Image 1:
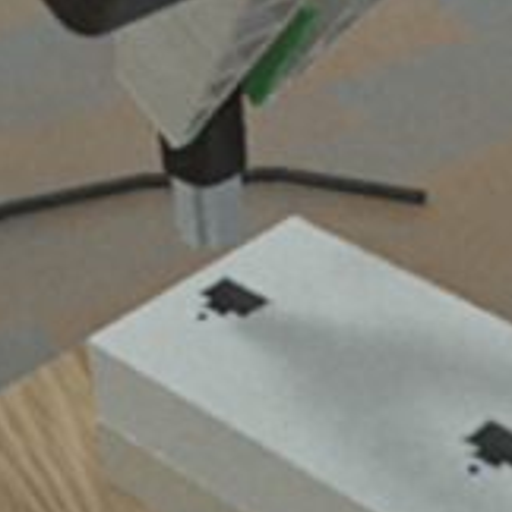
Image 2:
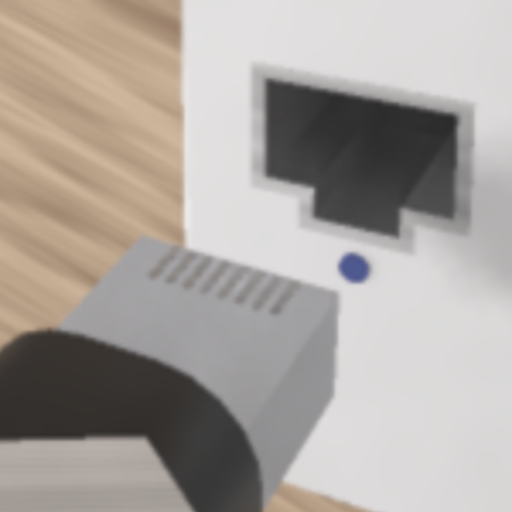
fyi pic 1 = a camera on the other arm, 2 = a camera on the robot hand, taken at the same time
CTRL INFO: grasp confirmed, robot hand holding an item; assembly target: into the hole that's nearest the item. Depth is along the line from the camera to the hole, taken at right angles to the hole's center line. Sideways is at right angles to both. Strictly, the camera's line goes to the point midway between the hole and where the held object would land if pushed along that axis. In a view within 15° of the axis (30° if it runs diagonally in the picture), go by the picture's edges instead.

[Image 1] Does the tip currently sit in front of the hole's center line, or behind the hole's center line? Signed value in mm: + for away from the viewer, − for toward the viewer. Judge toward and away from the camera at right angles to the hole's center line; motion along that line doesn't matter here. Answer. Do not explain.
-0.9
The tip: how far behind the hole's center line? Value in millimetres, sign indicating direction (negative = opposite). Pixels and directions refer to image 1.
-0.9
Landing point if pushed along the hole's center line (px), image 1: (217, 301)
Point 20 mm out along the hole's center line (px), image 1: (227, 212)
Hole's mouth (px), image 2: (357, 147)
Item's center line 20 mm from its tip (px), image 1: (203, 143)
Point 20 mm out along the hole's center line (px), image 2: (238, 302)
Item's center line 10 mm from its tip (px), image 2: (164, 407)
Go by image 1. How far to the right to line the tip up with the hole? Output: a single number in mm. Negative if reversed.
+3.4
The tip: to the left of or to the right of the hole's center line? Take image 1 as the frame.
Left
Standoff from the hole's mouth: 16.2 mm
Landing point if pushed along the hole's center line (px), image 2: (332, 185)
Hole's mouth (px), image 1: (234, 297)
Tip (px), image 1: (211, 233)
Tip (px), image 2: (237, 311)
